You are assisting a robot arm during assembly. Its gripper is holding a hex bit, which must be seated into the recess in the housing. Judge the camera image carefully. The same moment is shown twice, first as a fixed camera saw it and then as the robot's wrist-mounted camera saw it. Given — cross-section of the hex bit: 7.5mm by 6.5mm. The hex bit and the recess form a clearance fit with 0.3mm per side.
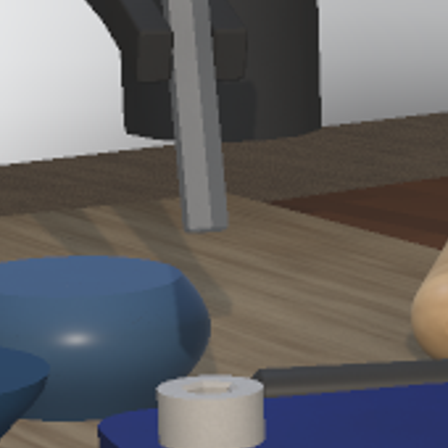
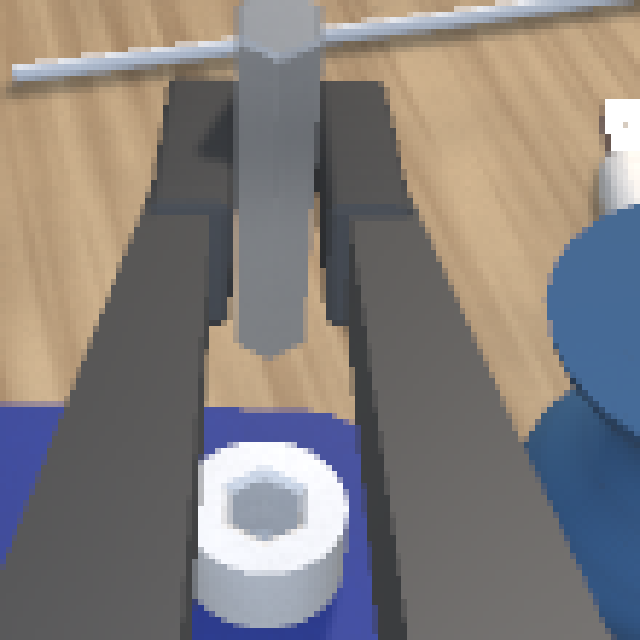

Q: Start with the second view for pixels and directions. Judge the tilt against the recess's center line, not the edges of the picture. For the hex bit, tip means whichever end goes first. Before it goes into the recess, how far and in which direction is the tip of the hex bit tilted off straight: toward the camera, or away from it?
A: 14° away from the camera
